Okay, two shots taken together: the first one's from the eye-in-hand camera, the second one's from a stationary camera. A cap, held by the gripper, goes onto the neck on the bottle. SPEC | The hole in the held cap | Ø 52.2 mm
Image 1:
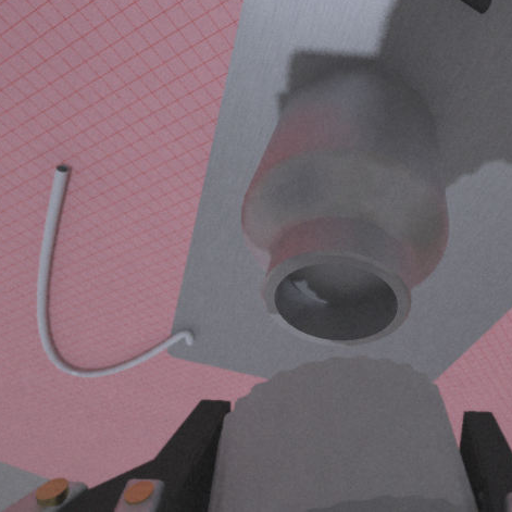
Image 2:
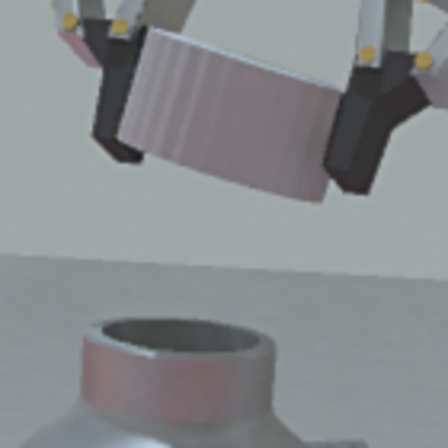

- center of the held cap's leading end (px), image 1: (337, 429)
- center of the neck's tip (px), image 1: (336, 305)
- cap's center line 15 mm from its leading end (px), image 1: (342, 491)
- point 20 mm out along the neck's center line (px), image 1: (329, 357)
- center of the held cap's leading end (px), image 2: (220, 169)
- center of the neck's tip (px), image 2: (180, 335)
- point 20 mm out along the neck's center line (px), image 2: (185, 260)
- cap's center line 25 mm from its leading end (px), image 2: (248, 76)
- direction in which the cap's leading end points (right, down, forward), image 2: [-0.30, 0.93, 0.23]
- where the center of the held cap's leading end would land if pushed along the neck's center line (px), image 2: (208, 334)
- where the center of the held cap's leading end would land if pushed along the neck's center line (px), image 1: (351, 294)
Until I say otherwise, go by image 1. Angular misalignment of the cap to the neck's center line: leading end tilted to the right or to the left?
left
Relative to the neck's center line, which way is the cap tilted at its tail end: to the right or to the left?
right
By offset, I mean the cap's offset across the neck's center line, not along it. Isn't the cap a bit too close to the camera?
Yes
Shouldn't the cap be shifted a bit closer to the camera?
No
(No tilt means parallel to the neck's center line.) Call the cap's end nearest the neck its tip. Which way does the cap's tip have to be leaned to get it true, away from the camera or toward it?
Toward
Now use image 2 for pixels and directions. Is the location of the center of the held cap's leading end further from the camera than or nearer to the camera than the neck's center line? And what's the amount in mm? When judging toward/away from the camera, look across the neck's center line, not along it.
further, 3.6 mm
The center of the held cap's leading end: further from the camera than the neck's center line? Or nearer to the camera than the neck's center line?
further
